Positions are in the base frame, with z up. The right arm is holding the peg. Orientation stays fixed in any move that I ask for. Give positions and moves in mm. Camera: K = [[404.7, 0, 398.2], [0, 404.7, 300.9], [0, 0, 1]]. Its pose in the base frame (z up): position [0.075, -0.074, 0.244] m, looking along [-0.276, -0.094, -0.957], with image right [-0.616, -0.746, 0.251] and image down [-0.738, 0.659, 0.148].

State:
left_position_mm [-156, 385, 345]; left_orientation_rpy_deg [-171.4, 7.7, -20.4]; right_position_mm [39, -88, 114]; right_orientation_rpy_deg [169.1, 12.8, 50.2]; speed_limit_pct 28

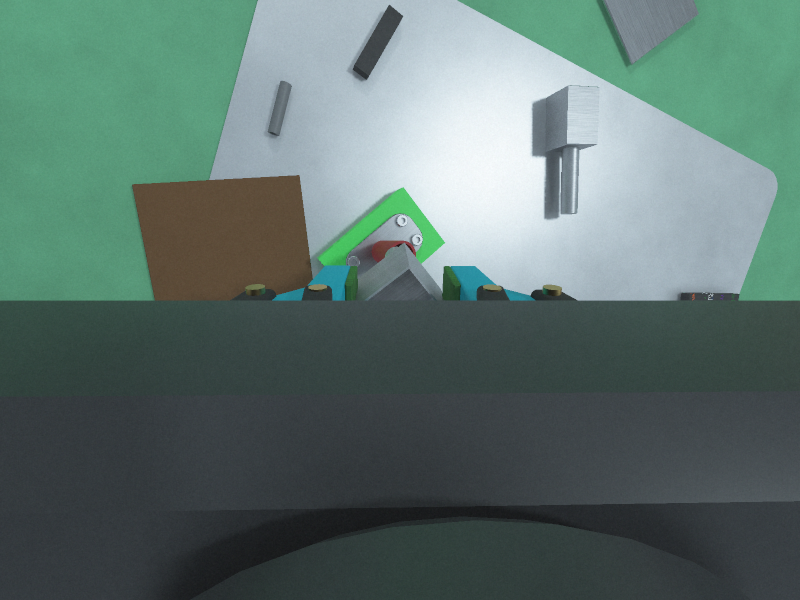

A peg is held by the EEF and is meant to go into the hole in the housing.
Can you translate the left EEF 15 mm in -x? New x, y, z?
[-171, 385, 345]
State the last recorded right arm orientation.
[169.1, 12.8, 50.2]
